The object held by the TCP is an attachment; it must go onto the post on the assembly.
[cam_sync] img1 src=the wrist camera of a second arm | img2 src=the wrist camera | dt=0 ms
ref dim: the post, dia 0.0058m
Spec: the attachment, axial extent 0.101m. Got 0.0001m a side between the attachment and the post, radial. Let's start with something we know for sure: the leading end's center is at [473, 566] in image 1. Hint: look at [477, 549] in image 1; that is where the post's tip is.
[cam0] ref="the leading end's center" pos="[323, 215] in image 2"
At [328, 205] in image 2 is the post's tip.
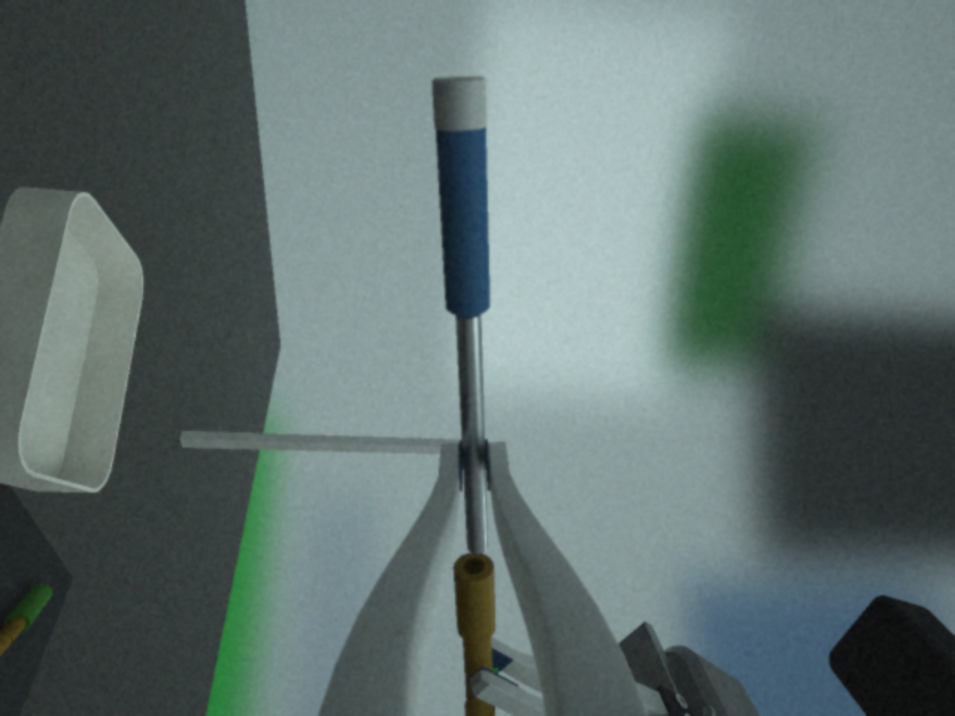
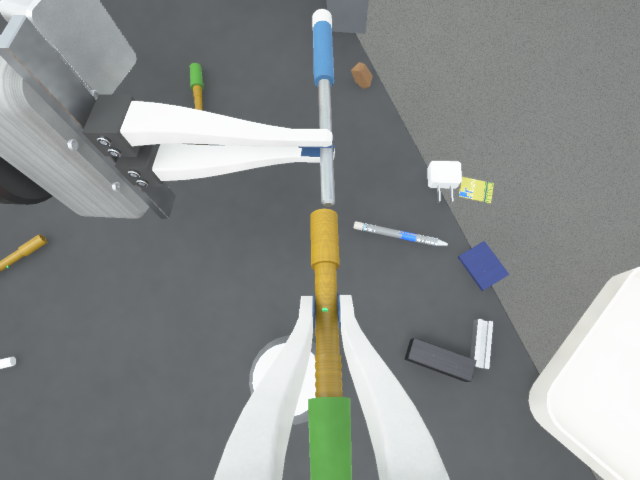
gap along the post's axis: 4 mm
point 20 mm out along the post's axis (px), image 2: [329, 248]
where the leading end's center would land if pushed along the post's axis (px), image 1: [473, 555]
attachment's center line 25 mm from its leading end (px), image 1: [476, 631]
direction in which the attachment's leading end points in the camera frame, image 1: [-0.03, -0.90, -0.44]
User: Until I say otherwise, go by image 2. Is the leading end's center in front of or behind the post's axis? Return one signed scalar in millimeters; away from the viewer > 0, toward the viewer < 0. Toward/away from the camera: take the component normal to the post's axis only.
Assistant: 1
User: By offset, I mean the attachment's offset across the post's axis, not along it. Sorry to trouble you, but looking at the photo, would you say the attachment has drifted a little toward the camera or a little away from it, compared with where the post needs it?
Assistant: away
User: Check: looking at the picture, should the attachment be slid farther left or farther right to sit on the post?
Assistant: Farther right
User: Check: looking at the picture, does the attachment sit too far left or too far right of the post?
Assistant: Too far left
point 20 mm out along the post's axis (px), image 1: [479, 603]
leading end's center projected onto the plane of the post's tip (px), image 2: [323, 206]
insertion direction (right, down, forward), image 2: [-0.02, -0.90, 0.44]
